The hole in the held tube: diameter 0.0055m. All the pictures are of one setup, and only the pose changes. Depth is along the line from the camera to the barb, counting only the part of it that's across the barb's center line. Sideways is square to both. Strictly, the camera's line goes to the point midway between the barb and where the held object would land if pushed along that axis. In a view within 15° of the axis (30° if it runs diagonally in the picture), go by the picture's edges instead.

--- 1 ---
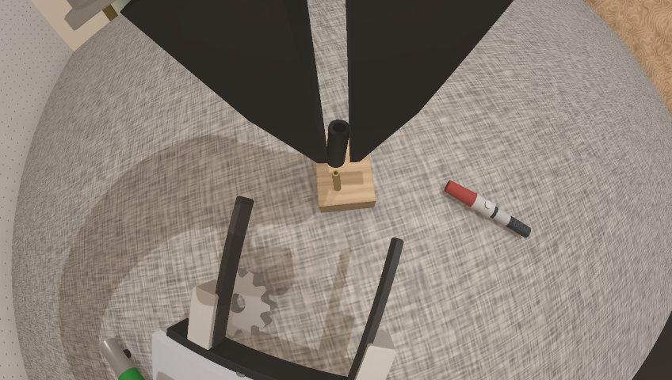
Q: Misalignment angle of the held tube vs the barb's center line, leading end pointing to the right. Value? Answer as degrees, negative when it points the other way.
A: -7.4
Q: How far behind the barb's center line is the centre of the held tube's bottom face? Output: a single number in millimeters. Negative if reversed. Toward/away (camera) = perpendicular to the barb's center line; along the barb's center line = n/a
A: -4
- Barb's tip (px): (335, 172)
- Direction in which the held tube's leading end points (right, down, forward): [-0.07, 0.43, 0.90]

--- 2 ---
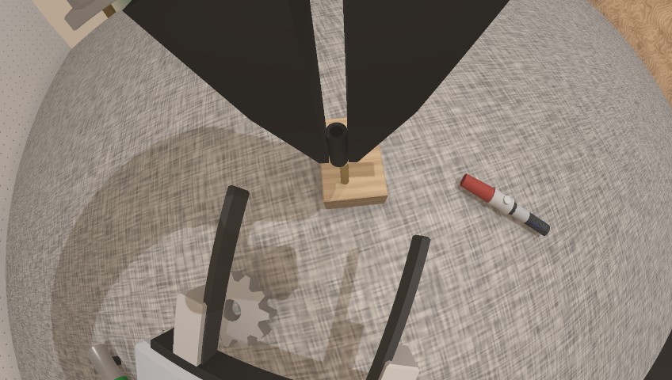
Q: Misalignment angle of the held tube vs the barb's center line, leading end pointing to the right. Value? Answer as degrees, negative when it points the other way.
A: 0.1
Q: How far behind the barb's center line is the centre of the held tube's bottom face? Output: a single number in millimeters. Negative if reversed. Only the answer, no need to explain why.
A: -1
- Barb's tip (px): (343, 162)
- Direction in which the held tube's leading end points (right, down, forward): [0.05, 0.33, 0.94]

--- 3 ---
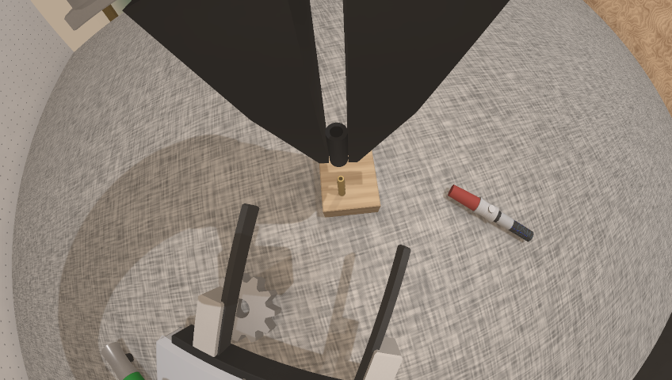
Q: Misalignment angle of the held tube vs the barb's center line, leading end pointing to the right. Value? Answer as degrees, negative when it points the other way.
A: 0.0
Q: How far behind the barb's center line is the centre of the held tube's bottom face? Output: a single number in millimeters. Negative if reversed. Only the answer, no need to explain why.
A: 0
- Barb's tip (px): (340, 178)
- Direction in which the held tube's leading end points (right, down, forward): [0.05, 0.33, 0.94]

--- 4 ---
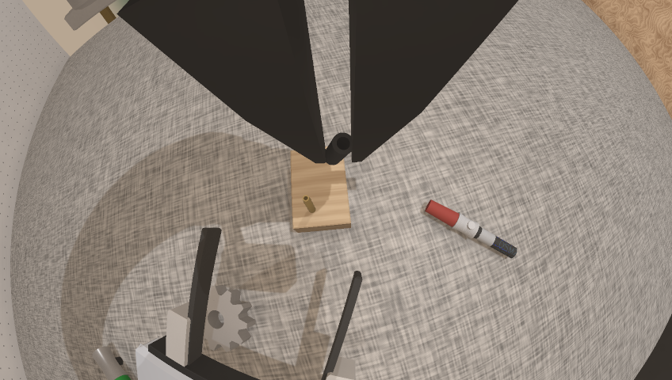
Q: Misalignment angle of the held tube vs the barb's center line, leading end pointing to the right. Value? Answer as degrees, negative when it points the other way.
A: -8.5
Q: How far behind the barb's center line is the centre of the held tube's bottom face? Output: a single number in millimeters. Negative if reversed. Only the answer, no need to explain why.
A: 7
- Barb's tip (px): (305, 198)
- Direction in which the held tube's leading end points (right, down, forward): [-0.19, 0.07, 0.98]

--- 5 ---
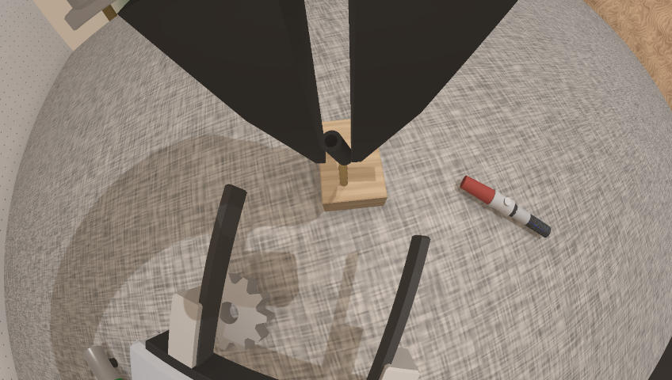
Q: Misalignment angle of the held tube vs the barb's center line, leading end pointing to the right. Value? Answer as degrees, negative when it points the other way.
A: 12.5
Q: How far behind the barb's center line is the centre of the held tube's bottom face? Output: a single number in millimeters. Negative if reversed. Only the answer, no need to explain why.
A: 0
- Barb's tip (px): (342, 163)
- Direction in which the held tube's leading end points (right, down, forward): [0.26, 0.12, 0.96]

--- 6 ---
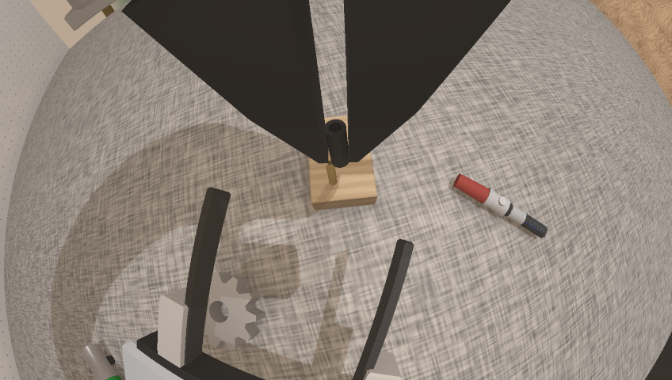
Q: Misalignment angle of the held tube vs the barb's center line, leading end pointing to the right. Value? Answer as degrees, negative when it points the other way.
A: 2.1
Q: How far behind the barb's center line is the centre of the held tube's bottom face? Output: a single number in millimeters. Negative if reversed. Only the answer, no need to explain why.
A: -1
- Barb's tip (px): (329, 162)
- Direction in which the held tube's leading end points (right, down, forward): [0.10, 0.43, 0.90]

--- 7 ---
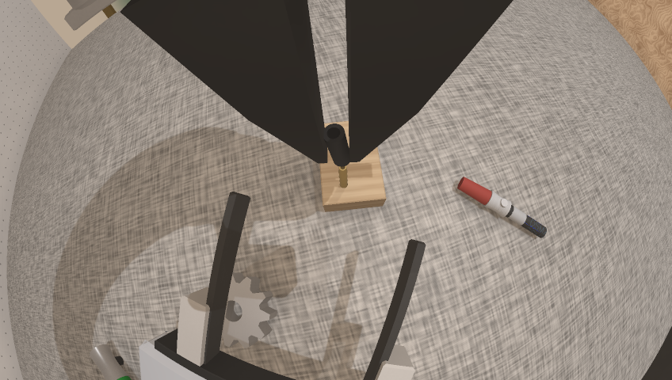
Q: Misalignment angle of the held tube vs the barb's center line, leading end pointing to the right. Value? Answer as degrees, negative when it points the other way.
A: 6.3
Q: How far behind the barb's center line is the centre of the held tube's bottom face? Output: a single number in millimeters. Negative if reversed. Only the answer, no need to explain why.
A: 0
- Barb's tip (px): (342, 167)
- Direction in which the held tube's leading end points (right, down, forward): [0.16, 0.30, 0.94]

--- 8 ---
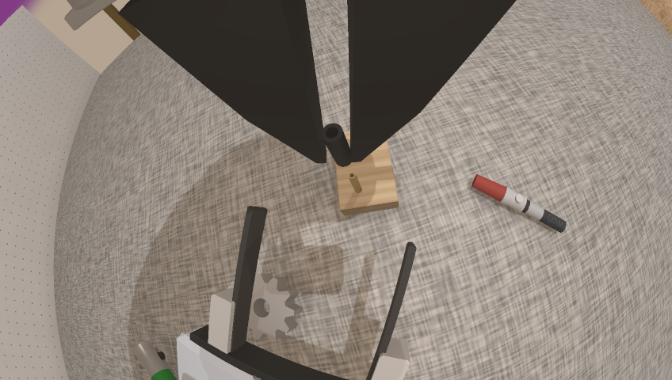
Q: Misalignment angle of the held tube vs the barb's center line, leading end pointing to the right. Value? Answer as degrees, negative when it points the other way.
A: 0.1
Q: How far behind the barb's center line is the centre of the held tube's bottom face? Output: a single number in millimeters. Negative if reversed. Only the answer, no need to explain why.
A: 0
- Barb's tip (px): (351, 175)
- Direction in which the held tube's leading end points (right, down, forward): [0.23, 0.31, 0.92]
